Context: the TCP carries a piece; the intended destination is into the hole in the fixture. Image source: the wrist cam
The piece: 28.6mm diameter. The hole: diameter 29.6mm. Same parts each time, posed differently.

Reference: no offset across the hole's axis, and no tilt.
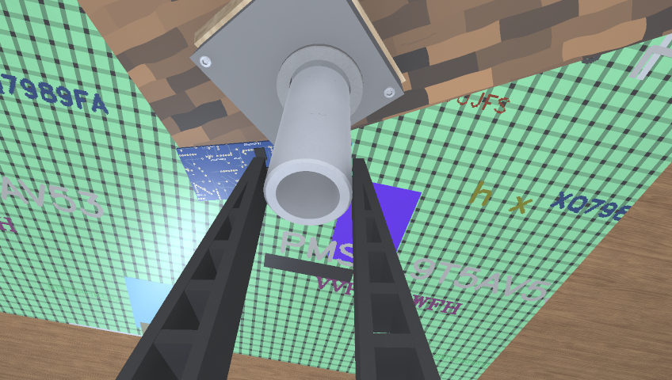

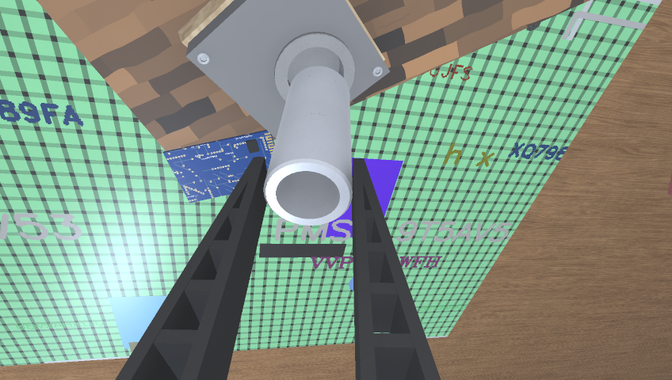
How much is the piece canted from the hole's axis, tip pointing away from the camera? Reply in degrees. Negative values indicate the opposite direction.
7
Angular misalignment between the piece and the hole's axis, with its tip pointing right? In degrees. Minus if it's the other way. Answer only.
12
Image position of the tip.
(319, 95)
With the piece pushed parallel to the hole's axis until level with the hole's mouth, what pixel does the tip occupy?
(311, 76)
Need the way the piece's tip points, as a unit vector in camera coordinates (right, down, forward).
[0.02, -0.65, 0.76]

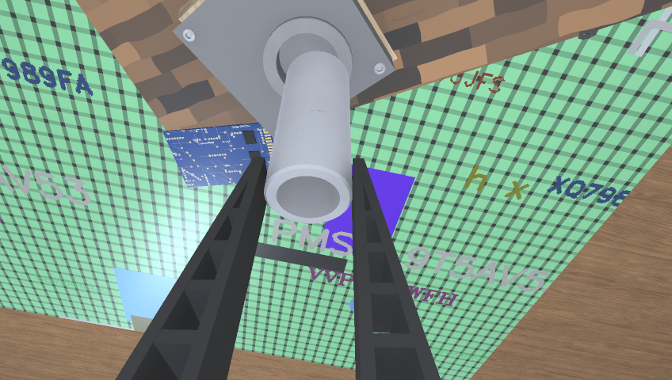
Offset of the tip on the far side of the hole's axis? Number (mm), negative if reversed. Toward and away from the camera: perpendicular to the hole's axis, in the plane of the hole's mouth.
2.7
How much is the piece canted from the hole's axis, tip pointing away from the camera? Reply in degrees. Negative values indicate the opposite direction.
-7
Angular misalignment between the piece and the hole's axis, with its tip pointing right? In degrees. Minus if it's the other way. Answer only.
-2
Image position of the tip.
(317, 81)
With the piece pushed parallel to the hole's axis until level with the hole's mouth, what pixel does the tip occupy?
(318, 73)
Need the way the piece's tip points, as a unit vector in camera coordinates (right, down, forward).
[0.01, -0.74, 0.68]

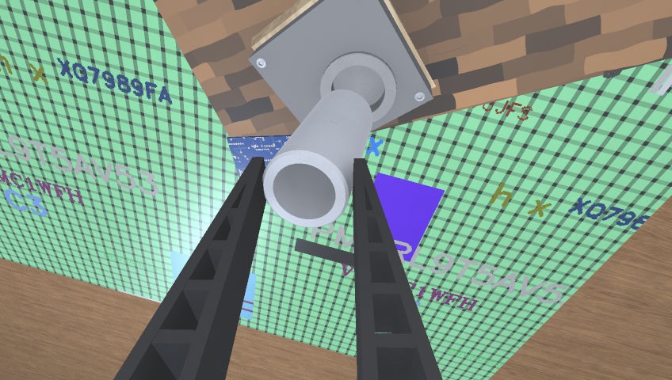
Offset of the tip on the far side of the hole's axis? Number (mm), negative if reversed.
0.7
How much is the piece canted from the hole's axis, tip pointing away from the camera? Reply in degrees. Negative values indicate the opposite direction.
9
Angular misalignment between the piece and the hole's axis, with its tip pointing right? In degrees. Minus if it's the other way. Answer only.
6
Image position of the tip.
(343, 118)
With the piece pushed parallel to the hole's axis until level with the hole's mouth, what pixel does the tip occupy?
(348, 91)
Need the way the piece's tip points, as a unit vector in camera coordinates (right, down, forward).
[0.19, -0.50, 0.85]

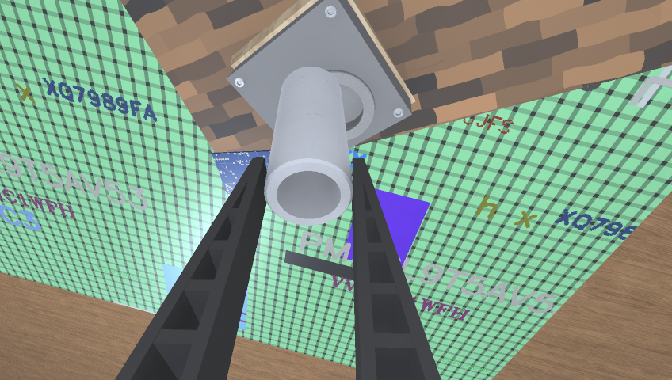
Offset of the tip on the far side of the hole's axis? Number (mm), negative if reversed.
-14.6
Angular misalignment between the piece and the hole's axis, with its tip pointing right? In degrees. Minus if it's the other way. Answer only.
-8
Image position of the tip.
(311, 96)
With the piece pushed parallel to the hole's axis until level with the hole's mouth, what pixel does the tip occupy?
(318, 76)
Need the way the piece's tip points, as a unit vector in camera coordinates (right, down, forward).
[-0.04, -0.65, 0.76]

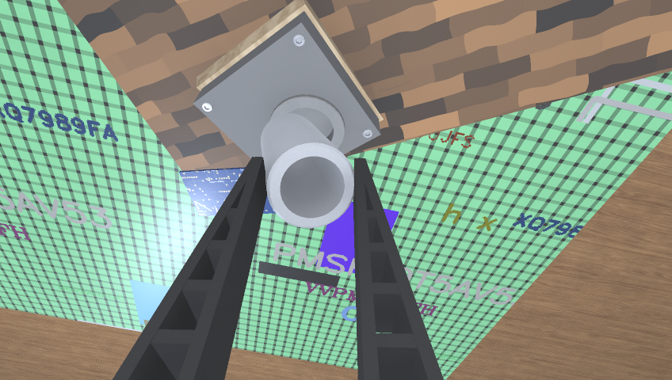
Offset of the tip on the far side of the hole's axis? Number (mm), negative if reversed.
-6.1
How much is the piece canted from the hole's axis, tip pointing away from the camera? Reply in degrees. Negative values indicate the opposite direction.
25
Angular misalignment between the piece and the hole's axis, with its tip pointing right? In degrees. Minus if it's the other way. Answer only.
-9
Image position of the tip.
(289, 142)
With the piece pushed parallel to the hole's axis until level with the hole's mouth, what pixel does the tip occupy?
(294, 119)
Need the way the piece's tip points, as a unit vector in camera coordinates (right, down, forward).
[-0.22, -0.33, 0.92]

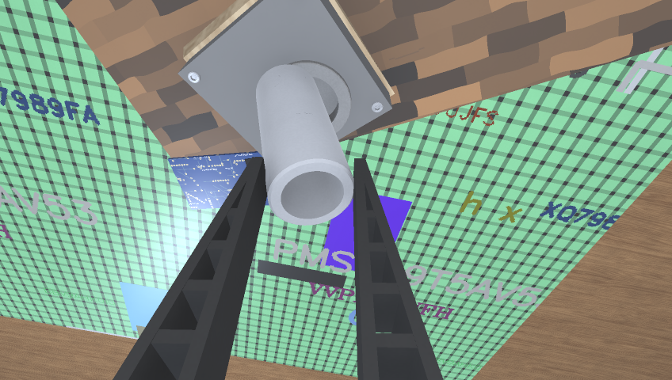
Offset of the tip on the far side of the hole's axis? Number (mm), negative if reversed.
-4.8
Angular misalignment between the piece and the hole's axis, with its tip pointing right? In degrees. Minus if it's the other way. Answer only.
-13
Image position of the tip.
(287, 94)
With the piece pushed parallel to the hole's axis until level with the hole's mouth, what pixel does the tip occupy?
(288, 91)
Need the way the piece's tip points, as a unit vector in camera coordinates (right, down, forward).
[-0.22, -0.65, 0.73]

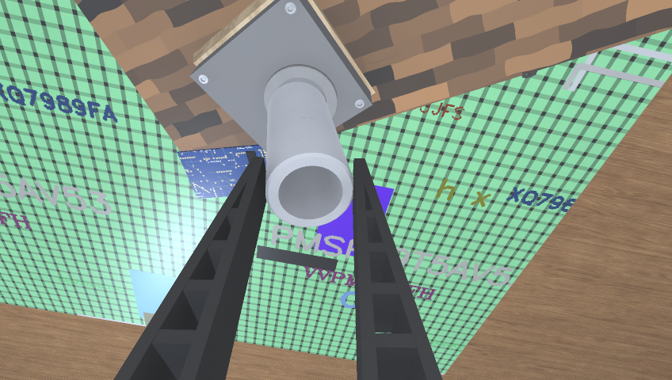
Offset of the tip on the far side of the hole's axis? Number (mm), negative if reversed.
-11.7
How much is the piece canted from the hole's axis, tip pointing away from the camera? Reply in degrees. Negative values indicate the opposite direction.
8
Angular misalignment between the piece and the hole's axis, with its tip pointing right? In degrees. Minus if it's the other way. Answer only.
-7
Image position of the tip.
(297, 111)
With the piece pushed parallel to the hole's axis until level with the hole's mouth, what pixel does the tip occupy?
(302, 82)
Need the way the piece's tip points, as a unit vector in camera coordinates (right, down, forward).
[-0.15, -0.55, 0.82]
